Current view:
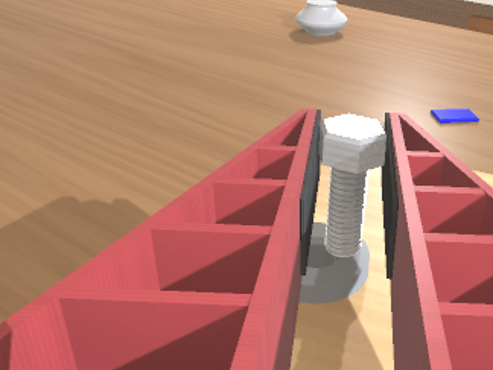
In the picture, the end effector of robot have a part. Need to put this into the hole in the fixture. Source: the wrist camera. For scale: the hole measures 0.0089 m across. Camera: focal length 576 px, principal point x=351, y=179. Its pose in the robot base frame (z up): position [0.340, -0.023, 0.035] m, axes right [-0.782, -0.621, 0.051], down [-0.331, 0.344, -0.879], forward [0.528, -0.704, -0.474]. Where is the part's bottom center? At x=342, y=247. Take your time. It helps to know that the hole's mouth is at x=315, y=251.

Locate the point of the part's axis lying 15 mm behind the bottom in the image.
x=348, y=187

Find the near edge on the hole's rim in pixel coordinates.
x=315, y=264

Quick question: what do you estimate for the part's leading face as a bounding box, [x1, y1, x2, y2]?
[324, 237, 360, 258]

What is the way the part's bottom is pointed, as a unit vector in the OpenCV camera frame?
[-0.08, 0.88, 0.47]

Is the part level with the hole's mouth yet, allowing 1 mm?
yes

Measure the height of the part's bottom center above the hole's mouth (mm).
0.3

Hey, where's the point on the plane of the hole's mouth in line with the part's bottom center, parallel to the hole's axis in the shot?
x=342, y=248

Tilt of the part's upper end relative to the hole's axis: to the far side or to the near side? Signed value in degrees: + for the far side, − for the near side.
0

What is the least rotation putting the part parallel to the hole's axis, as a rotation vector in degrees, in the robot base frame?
[-1, 1, 0]

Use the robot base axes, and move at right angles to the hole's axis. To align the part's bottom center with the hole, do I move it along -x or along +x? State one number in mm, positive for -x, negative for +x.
-3.5

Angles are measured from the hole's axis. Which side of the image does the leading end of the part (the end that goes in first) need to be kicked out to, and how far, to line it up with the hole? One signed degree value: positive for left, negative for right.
-2°

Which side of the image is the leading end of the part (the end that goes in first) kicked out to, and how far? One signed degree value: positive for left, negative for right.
2°

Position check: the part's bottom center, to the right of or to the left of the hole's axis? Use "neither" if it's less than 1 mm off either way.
right

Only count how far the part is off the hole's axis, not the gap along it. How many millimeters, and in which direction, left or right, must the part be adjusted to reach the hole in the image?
5.7 mm, left

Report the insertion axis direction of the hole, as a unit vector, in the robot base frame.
[0.00, 0.00, -1.00]

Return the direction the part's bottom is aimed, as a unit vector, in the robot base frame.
[0.02, 0.02, -1.00]

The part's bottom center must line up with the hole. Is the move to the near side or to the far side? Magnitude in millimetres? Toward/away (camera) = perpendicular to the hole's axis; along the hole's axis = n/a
1.4 mm to the near side

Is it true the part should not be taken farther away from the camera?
Yes
